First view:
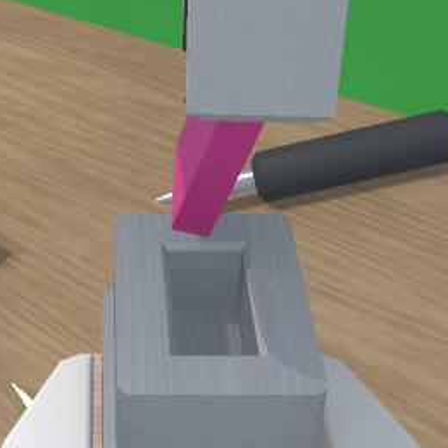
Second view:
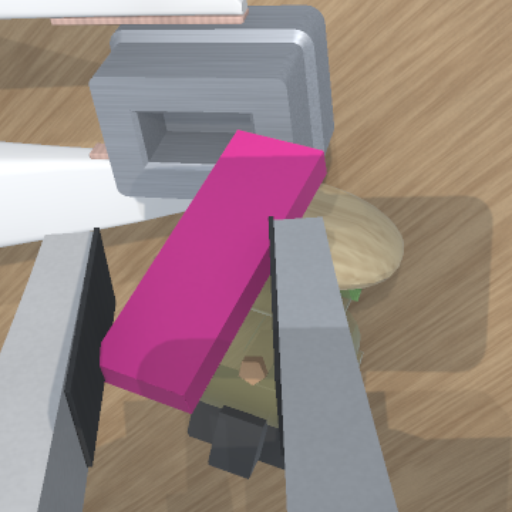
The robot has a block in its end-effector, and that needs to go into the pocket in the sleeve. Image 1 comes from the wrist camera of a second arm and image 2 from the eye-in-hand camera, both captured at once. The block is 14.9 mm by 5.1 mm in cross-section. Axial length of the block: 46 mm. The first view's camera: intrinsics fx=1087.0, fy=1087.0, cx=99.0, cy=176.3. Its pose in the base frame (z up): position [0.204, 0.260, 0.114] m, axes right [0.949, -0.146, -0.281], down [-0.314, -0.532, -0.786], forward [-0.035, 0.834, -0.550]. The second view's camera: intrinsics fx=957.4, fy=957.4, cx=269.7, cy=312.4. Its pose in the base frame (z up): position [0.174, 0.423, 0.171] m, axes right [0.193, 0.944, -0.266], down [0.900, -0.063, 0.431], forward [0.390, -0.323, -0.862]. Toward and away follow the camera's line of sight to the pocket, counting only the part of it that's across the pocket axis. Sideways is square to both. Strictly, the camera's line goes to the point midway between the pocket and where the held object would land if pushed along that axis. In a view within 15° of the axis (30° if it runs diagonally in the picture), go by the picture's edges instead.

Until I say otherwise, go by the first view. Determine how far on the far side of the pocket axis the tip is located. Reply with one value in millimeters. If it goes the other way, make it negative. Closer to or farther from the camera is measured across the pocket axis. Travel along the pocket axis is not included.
16
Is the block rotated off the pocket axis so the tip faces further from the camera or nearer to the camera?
Further
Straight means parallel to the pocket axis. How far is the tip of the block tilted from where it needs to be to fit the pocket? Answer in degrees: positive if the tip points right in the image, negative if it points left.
-14°
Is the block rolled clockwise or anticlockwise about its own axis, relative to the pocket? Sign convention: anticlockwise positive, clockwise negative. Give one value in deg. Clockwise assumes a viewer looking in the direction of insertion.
-4
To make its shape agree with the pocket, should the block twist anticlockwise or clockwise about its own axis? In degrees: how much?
Anticlockwise, 4°
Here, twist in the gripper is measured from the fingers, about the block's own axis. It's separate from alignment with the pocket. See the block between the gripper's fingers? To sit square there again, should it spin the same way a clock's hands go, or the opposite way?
It should spin the same way as a clock's hands, by 6°.
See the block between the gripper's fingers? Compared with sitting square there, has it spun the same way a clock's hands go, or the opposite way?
It has spun the opposite way to a clock's hands, by 6°.
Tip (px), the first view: (191, 190)
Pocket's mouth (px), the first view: (211, 295)
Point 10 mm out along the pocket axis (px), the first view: (216, 230)
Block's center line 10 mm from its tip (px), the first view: (213, 140)
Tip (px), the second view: (282, 151)
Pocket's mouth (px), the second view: (196, 141)
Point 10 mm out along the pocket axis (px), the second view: (177, 175)
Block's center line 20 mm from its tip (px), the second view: (225, 246)
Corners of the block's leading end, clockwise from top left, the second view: (237, 129), (323, 150), (327, 173), (243, 151)
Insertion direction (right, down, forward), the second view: [0.24, -0.67, 0.71]
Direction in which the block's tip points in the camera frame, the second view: [0.43, -0.78, 0.46]
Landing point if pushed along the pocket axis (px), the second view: (288, 136)
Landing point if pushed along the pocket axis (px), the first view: (189, 216)
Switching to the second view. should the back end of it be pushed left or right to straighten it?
right
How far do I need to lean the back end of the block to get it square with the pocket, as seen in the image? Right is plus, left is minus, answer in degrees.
5°
